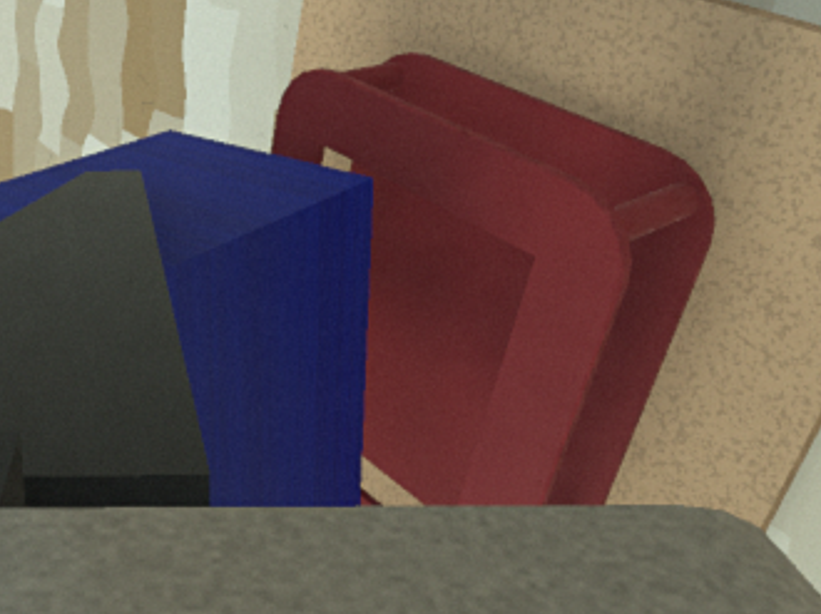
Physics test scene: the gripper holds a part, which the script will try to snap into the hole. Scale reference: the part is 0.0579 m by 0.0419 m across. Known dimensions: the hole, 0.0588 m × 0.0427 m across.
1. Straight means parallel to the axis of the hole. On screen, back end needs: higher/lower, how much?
Higher, 6°
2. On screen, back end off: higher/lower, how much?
Lower, 6°
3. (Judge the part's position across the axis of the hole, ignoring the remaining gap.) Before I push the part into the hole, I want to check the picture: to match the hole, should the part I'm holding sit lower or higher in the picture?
lower
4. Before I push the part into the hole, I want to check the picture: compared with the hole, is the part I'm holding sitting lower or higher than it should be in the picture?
higher
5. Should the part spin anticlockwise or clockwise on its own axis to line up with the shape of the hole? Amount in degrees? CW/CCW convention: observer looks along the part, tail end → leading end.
Clockwise, 10°
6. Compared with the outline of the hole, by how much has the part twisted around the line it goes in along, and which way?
Anticlockwise, 10°.
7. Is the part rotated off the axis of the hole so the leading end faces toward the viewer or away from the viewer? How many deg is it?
Away, 5°
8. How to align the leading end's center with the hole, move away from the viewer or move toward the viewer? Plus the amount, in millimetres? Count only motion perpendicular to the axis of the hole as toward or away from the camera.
Toward, 10.3 mm
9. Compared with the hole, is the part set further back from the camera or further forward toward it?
Further back
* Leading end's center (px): (264, 314)
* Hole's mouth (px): (379, 352)
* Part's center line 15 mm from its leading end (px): (204, 346)
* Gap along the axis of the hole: 11.6 mm
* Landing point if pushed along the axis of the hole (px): (312, 296)
